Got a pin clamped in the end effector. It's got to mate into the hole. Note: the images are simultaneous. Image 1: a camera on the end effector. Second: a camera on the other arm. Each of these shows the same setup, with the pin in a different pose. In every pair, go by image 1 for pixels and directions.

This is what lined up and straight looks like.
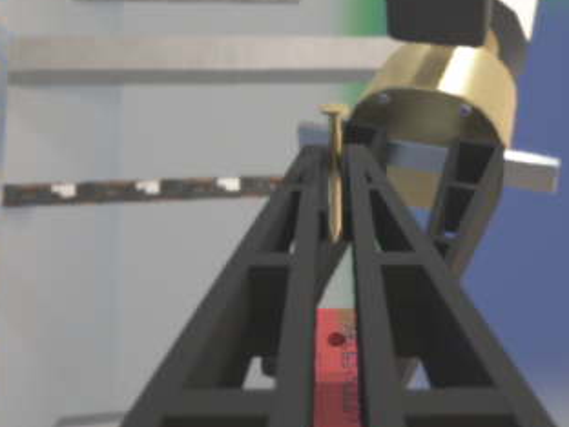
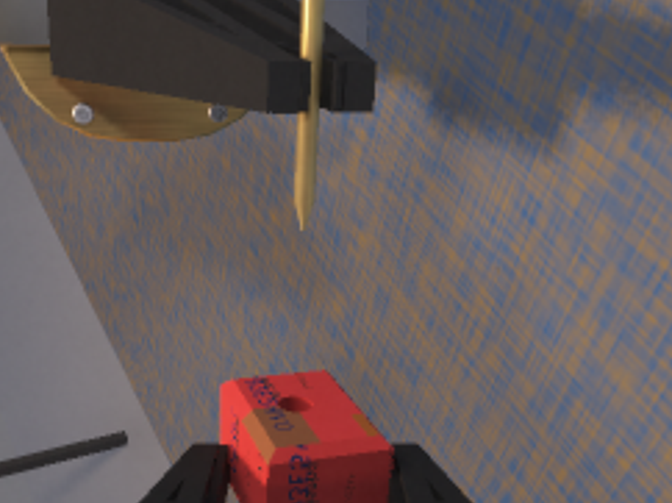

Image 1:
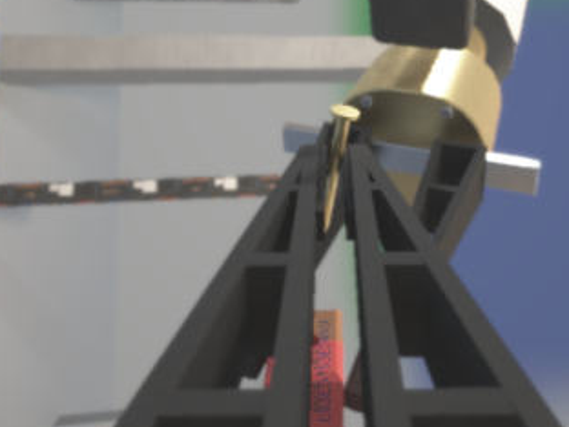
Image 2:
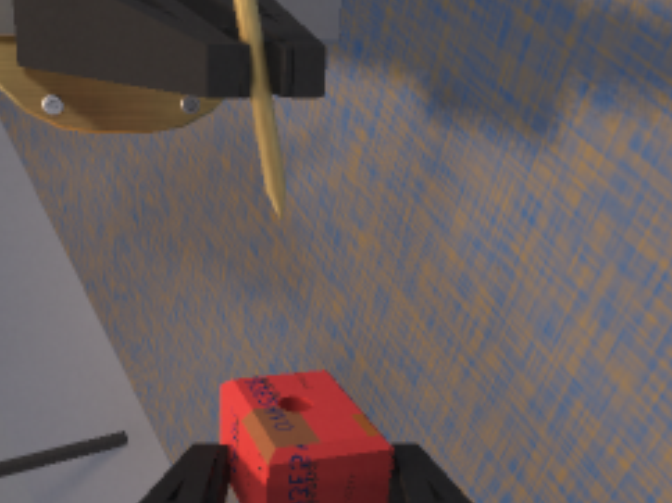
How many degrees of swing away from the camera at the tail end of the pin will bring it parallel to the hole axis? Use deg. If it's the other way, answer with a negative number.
3.9
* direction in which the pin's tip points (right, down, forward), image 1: [-0.17, 0.94, 0.29]

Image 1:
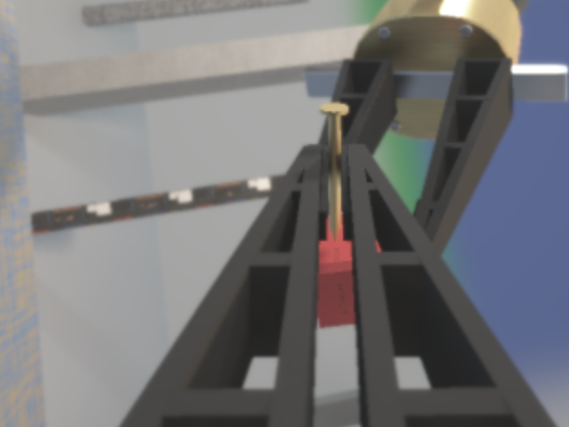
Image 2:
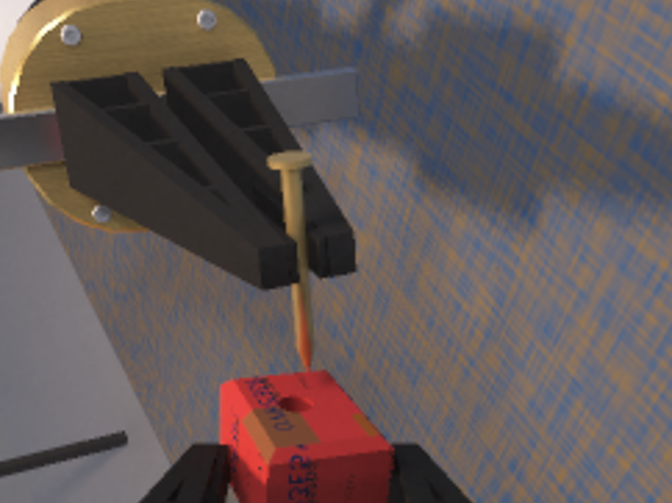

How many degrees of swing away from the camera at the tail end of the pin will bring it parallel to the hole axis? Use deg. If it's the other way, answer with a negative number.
0.4
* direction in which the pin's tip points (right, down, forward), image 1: [0.01, 0.97, 0.23]

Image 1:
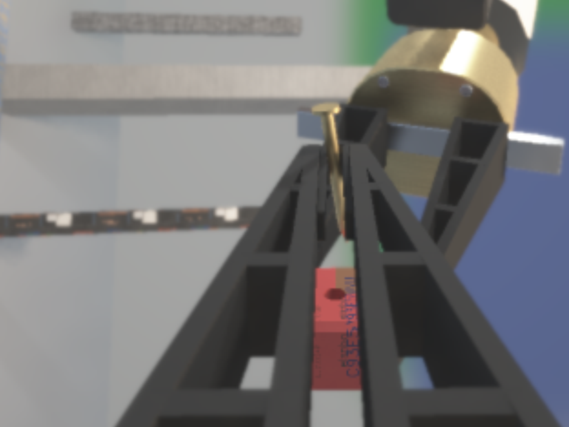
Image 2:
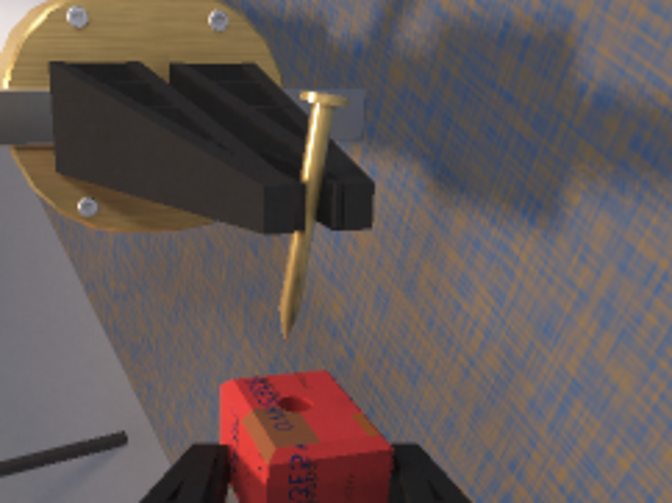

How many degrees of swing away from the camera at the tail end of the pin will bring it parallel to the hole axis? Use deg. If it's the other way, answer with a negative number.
2.3
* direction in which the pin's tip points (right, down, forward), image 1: [0.15, 0.97, 0.21]
